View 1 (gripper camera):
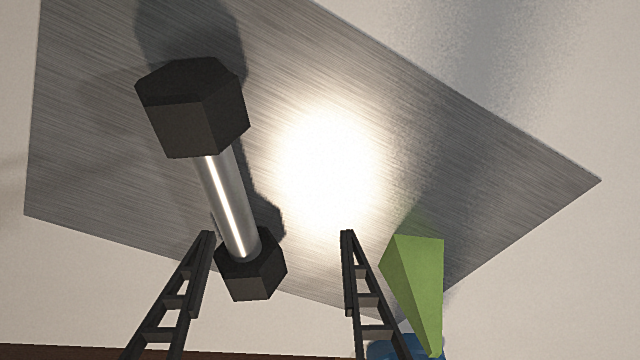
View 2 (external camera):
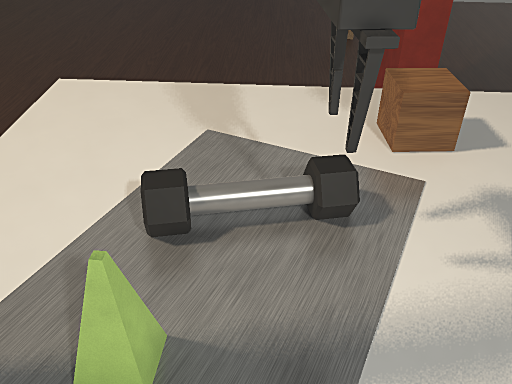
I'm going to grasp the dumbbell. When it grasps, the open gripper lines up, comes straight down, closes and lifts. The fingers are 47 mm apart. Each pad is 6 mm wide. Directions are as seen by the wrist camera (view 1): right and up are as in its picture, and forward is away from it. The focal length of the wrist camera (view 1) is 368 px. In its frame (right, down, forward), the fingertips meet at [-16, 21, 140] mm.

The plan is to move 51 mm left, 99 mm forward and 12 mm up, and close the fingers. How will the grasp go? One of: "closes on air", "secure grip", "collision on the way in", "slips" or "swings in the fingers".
secure grip

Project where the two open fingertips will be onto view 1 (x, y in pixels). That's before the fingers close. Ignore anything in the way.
[181, 193] and [253, 193]

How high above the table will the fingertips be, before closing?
17 mm

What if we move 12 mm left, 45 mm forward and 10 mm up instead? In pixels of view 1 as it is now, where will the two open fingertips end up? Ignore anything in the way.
[218, 201] and [312, 200]

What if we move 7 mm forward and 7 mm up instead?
[221, 216] and [338, 215]

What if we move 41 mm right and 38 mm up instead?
[324, 135] and [447, 135]

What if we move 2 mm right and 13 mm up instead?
[221, 200] and [344, 199]
